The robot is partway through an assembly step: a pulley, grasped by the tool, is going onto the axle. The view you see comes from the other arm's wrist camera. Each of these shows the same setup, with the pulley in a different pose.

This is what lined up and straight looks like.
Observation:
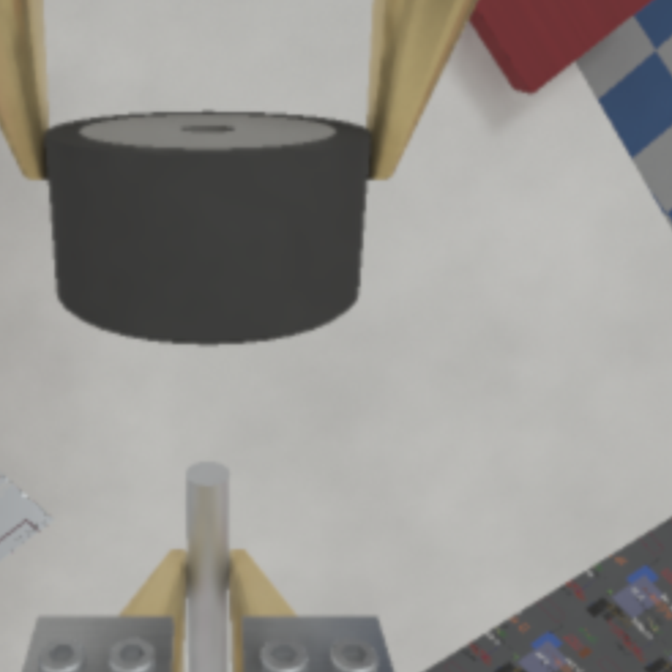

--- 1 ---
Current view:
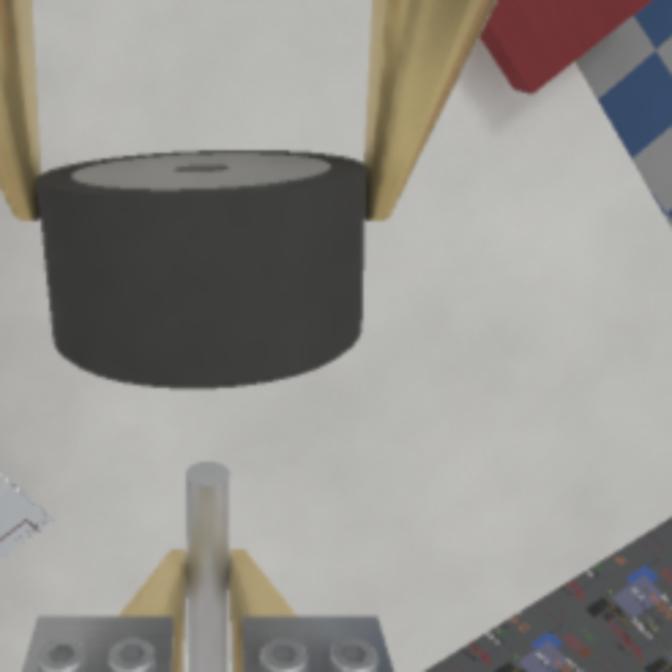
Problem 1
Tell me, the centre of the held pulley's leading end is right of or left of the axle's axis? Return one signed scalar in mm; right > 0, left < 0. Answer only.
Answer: -0.1
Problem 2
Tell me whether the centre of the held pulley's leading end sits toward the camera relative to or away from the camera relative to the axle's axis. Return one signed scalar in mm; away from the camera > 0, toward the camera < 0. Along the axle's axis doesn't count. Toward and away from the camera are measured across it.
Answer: -4.1
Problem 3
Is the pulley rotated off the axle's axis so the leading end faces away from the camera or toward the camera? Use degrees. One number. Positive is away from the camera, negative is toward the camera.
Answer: -2.7

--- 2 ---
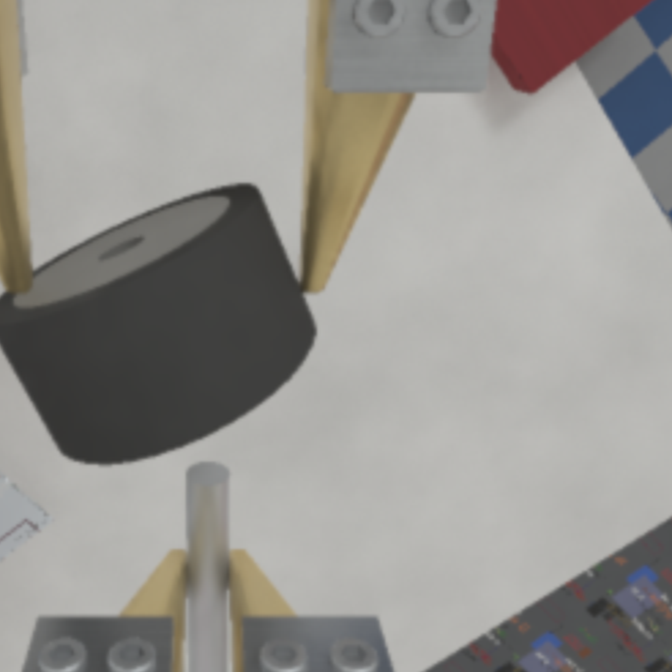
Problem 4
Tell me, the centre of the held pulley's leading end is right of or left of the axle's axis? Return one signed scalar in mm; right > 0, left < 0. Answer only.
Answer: -3.2
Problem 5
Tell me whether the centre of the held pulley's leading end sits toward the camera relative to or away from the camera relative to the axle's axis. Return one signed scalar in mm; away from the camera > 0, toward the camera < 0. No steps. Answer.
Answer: 1.0
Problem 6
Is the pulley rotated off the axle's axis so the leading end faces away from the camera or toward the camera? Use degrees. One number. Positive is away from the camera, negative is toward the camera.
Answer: -1.9

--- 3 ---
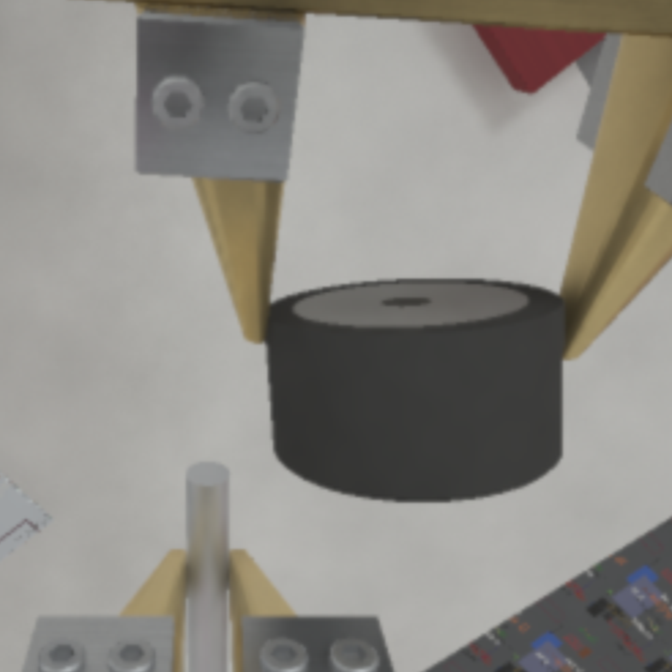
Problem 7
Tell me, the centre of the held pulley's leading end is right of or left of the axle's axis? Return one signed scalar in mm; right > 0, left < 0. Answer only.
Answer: 30.1
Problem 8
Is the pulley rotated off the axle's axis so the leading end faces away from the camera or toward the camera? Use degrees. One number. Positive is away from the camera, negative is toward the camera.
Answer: -9.1

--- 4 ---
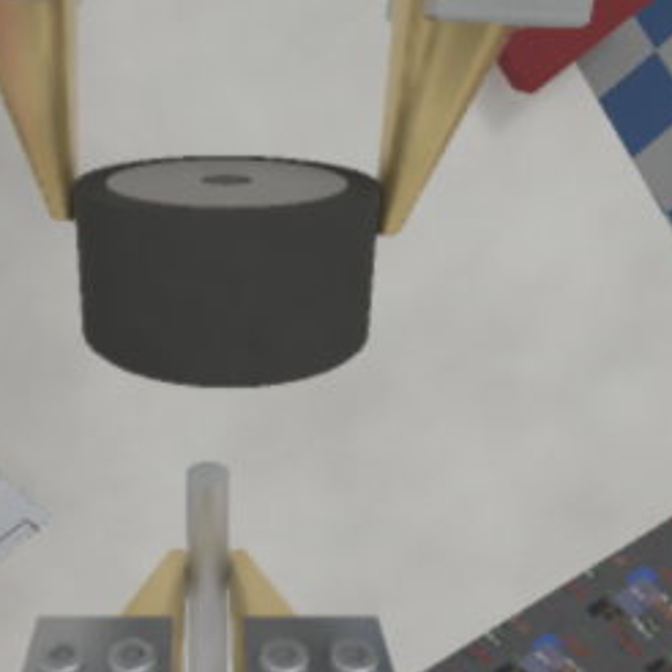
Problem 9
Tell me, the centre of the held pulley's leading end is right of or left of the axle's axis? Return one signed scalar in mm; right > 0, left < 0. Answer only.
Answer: 2.5
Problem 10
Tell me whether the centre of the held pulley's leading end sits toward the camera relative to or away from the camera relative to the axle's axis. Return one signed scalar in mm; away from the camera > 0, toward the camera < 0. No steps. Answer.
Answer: 3.6
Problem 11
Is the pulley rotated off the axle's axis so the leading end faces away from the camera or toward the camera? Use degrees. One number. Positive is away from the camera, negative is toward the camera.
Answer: 0.0

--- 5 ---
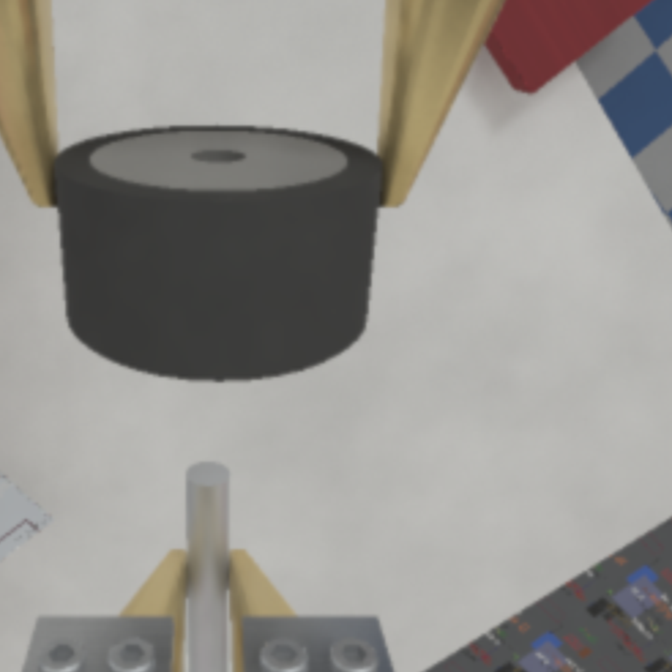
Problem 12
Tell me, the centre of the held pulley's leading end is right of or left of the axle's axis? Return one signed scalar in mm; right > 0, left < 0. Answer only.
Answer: 1.2
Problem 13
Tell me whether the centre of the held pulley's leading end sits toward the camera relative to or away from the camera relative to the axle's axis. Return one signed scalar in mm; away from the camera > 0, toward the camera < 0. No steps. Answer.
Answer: -0.6
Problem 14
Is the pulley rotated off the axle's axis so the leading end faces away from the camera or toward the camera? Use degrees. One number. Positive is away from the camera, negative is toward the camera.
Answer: 3.7
